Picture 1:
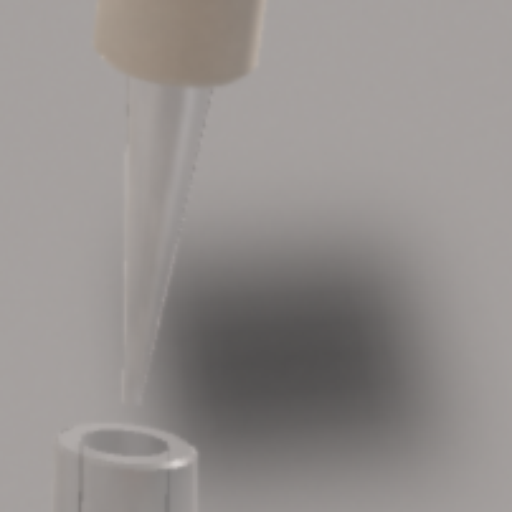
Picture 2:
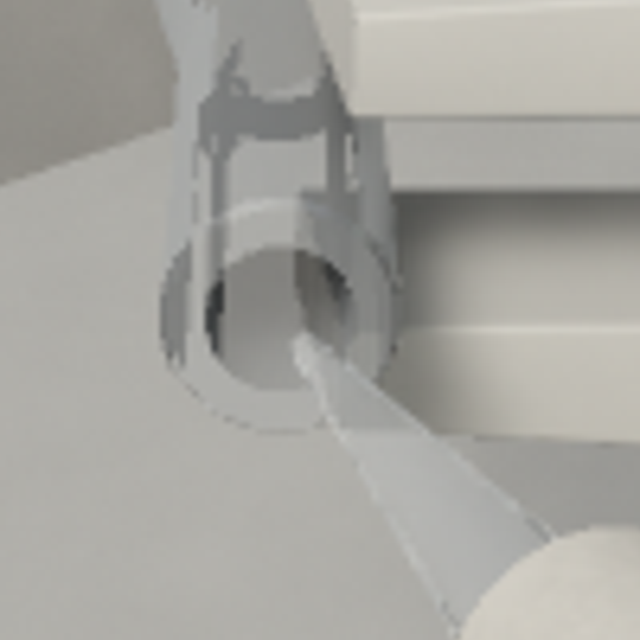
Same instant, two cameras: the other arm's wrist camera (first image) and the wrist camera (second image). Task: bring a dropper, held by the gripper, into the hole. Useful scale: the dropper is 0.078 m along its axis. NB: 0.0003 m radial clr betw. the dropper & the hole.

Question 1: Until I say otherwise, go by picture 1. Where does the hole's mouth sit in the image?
[124, 442]

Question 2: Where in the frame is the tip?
[131, 402]

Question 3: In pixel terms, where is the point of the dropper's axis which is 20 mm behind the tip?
[154, 214]

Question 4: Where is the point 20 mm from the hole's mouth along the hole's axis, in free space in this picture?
[127, 234]

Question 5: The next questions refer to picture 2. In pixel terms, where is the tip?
[303, 346]

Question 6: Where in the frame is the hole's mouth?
[280, 319]

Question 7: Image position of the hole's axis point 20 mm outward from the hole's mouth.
[281, 495]

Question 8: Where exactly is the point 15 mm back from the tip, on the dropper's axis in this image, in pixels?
[408, 470]

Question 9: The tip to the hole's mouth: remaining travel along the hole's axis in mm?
4 mm

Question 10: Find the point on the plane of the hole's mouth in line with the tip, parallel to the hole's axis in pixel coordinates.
[303, 313]

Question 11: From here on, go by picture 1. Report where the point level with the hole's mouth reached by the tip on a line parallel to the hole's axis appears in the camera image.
[130, 446]

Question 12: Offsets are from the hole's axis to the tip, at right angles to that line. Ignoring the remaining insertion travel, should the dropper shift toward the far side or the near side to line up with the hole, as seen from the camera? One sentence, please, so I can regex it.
It should shift toward the far side.

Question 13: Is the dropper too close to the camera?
Yes.

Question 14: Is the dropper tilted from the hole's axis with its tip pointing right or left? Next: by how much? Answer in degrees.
5 degrees left

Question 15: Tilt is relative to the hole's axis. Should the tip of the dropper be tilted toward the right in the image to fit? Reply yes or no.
yes

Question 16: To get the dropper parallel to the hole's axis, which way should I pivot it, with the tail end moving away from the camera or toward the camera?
away

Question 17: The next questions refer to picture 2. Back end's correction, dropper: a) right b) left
b

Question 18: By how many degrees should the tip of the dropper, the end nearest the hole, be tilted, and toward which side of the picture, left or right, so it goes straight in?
20° to the right
